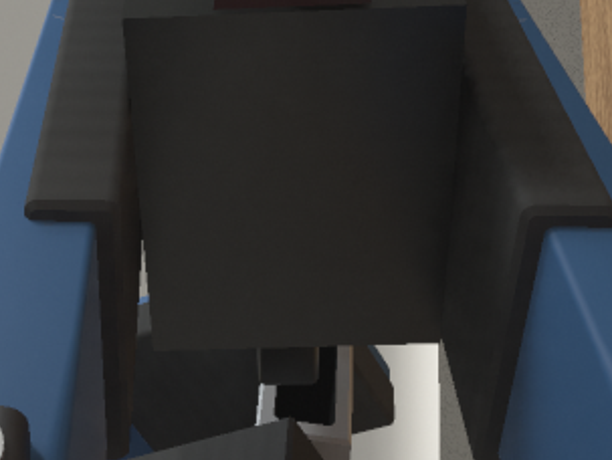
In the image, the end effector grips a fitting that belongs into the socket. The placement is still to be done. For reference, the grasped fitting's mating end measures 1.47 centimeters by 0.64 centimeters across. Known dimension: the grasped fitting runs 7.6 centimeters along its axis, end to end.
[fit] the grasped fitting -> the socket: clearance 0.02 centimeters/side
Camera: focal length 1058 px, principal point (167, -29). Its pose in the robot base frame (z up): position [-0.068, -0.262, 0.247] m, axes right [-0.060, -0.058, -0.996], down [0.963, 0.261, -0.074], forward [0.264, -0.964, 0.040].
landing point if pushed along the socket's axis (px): (281, 364)
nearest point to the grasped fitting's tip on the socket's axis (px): (309, 339)
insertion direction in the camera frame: [0.01, 0.88, 0.47]
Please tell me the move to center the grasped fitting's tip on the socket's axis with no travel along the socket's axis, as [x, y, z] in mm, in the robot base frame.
[-0.1, 0.4, -2.9]
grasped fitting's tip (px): (283, 335)
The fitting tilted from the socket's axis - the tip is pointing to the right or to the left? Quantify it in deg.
3° right
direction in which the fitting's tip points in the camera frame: [0.06, 0.89, 0.46]
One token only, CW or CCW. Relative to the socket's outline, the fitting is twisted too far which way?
CCW
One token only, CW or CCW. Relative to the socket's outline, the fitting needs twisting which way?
CW
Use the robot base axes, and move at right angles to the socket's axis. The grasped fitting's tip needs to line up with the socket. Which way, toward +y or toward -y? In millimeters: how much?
0 mm
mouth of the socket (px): (307, 368)
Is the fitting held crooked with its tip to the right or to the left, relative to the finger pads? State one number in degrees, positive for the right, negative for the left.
3
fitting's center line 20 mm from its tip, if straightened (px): (292, 199)
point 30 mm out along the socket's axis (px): (323, 163)
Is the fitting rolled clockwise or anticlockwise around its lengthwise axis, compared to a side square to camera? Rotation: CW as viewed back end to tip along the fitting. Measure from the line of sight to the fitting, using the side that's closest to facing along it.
anticlockwise
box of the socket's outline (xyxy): [273, 316, 338, 426]
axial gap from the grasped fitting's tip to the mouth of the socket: 5 mm
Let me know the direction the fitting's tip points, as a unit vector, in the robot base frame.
[0.97, -0.22, -0.11]
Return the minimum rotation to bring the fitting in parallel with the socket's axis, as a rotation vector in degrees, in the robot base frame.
[-1, -3, -1]
